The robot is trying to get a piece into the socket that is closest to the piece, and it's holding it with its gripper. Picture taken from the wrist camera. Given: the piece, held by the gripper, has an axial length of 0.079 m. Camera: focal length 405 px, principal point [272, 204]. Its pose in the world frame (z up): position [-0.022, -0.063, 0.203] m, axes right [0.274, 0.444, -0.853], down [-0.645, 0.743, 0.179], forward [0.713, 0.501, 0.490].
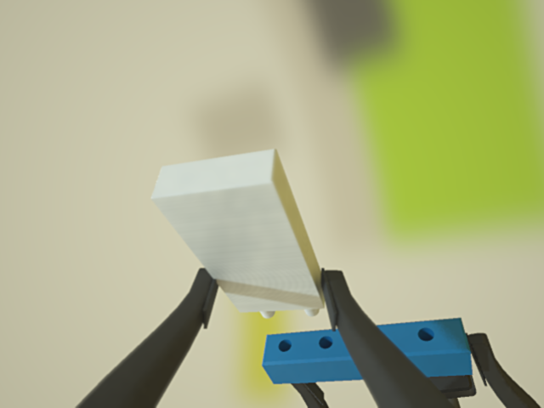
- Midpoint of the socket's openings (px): [305, 343]
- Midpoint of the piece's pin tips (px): [290, 311]
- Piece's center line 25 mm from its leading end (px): [273, 280]
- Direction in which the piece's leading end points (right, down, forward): [0.27, 0.62, 0.74]
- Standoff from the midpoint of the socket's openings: 0.019 m
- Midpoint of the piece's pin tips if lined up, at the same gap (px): [290, 315]
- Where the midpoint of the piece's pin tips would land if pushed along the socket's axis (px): [304, 339]
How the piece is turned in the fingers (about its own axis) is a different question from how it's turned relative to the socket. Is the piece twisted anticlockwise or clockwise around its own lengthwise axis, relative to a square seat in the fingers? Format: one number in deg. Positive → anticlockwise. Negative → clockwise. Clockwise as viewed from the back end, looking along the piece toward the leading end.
-4
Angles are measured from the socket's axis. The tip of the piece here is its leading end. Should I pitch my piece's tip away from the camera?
No.
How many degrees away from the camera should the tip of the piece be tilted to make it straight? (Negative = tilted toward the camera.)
-13°
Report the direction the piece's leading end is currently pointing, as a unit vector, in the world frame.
[0.20, 0.95, 0.24]
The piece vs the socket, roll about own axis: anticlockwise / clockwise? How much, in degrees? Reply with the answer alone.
Clockwise, 1°
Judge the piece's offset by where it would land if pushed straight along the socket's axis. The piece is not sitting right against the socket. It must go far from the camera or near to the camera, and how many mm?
Near to the camera, by 2 mm.
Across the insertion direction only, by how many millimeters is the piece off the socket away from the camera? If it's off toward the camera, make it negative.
+2 mm
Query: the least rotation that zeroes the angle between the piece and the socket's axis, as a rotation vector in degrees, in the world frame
[-6, -2, 11]
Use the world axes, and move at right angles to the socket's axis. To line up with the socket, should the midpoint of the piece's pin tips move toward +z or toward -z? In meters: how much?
-z, 0.001 m
